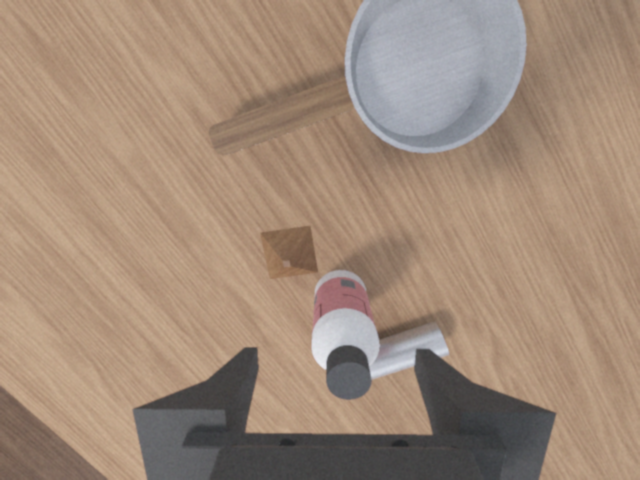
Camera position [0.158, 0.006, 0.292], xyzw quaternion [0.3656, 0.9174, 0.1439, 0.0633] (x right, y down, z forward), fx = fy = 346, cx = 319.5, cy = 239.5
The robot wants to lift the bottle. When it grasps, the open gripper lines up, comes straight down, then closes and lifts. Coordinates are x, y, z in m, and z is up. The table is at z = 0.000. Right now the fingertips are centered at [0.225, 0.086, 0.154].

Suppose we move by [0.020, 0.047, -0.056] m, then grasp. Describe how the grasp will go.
It's held firmly, and lifts cleanly.

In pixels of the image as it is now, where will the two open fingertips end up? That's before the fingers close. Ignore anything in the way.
[303, 365] and [414, 366]

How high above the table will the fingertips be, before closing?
0.098 m

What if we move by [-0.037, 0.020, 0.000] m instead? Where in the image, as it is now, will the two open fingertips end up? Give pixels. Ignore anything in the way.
[343, 338] and [504, 339]

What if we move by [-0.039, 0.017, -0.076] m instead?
[337, 267] and [449, 268]

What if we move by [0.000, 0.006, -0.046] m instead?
[279, 315] and [401, 315]

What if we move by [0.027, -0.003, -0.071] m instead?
[246, 312] and [354, 313]

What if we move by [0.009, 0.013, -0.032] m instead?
[274, 344] and [403, 345]

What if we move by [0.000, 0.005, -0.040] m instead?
[275, 319] and [401, 320]

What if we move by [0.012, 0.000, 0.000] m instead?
[240, 372] and [394, 373]

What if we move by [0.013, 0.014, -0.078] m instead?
[280, 310] and [385, 311]
